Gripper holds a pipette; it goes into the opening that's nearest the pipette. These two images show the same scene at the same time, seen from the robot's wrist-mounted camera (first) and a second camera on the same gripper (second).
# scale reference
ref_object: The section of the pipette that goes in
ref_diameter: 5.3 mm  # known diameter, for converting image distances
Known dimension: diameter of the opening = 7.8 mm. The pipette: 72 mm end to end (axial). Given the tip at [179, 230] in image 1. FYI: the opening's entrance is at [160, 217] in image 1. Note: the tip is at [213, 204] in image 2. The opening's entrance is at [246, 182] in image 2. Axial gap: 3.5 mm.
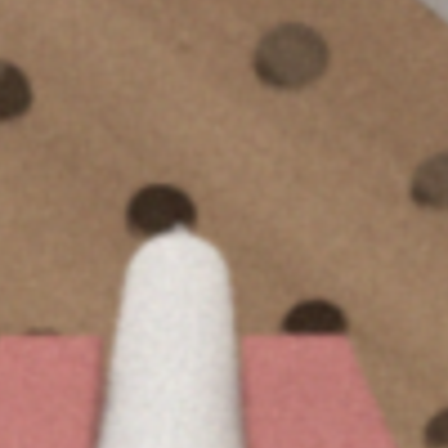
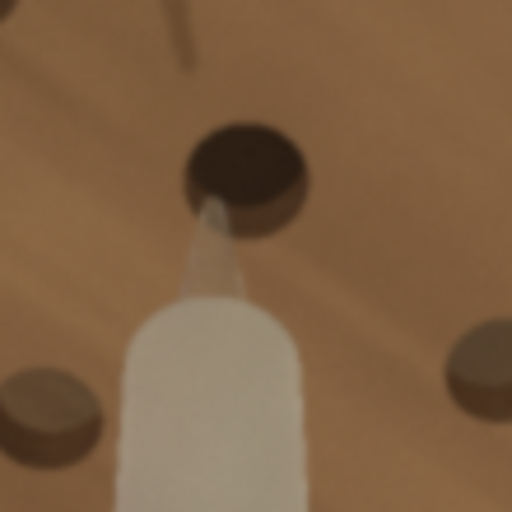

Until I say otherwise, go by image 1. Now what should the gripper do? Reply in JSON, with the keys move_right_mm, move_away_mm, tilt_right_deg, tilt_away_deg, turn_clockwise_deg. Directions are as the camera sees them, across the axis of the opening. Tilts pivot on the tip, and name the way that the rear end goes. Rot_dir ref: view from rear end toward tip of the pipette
{"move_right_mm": -2.0, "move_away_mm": 0.0, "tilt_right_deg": 0, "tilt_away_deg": 5, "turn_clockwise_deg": 0}
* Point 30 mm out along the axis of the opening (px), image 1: [153, 338]
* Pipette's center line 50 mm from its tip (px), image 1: [172, 431]
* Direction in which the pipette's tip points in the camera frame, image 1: [0.00, -0.32, 0.95]
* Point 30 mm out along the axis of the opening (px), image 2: [250, 423]
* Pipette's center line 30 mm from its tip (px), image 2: [211, 503]
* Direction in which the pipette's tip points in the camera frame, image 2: [0.00, -0.61, 0.80]
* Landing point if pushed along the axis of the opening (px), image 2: [213, 181]
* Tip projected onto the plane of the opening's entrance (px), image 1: [179, 218]

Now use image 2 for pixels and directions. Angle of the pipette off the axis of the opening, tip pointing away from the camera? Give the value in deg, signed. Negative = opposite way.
-5
